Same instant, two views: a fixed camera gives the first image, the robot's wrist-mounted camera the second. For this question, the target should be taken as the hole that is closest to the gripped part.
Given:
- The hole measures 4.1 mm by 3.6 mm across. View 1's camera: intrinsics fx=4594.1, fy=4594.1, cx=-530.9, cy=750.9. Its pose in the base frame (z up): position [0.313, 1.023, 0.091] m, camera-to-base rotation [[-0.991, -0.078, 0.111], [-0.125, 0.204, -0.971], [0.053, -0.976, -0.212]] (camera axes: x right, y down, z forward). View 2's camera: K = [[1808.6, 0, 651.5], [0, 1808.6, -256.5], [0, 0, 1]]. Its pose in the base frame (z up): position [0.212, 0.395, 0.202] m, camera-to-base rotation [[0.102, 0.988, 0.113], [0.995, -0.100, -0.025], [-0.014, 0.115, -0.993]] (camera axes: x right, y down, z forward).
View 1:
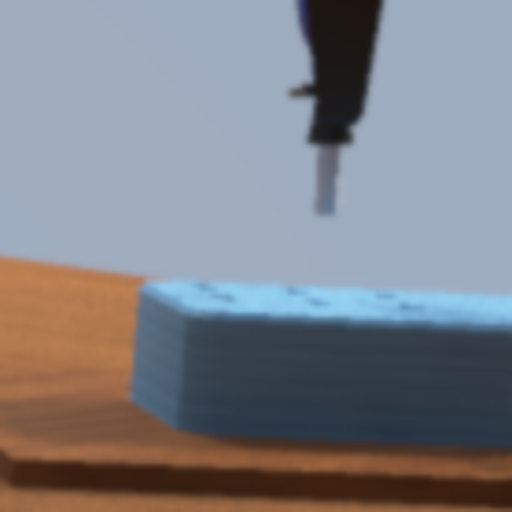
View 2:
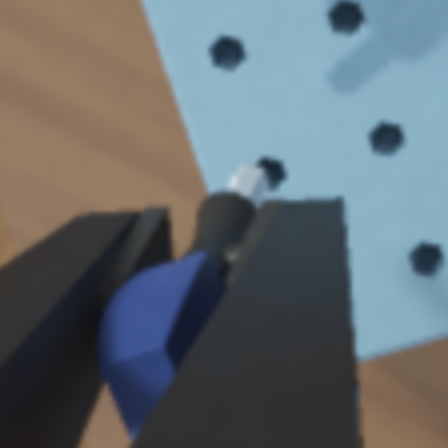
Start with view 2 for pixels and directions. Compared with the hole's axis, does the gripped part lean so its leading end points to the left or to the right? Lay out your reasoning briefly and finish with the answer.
Leading end at [251, 180]
30 mm back along its center line: [180, 329]
If it were straight, that would be at [164, 312]
The difference has a component of 14.8 px to the right
At about 12.32 px/mm, that's 14.8 / 12.32 = 1.2 mm
Its rear end leans asin(1.2 / 30) = 2° that way, so its leading end points to the left
Final answer: Left
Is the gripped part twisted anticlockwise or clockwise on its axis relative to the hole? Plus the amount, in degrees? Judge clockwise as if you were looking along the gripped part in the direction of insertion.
Unclear from this view: somewhere between 6 degrees clockwise and 22 degrees anticlockwise. I'd look again from closer, or from another side.
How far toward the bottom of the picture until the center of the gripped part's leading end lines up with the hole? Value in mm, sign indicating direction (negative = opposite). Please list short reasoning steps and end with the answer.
Leading end at [251, 180], hole at [269, 174]
Gap along the axis ≈ 11.6 mm
Pushed straight in, it lands at [277, 141]
Its miss has a component of 33.7 px toward the top of the picture
Scale that way ≈ 9.32 px/mm
Offset = 33.7 / 9.32 = 3.6 mm
Final answer: 3.6
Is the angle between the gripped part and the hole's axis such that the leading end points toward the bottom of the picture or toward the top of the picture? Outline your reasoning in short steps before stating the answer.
Leading end at [251, 180]
30 mm back along its center line: [180, 329]
If it were straight, that would be at [164, 312]
The difference has a component of 17.3 px toward the bottom of the picture
At about 11.84 px/mm, that's 17.3 / 11.84 = 1.5 mm
Its rear end leans asin(1.5 / 30) = 3° that way, so its leading end points toward the top of the picture
Final answer: Up
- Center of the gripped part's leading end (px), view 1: [327, 214]
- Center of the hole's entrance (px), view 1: [295, 291]
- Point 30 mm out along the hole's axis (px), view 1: [314, 83]
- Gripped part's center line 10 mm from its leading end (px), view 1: [330, 144]
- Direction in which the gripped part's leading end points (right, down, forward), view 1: [0.00, 0.97, 0.24]
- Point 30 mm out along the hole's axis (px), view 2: [192, 295]
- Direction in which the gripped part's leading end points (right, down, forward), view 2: [-0.03, -0.16, 0.99]
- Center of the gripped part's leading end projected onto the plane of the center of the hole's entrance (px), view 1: [319, 293]
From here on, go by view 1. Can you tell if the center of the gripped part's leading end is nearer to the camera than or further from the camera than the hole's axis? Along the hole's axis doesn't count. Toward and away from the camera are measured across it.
Nearer
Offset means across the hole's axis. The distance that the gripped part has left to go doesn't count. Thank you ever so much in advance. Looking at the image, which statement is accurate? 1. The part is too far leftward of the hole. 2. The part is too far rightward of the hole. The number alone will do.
2
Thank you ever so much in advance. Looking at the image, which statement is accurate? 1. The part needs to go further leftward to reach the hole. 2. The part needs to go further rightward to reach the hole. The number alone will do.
1
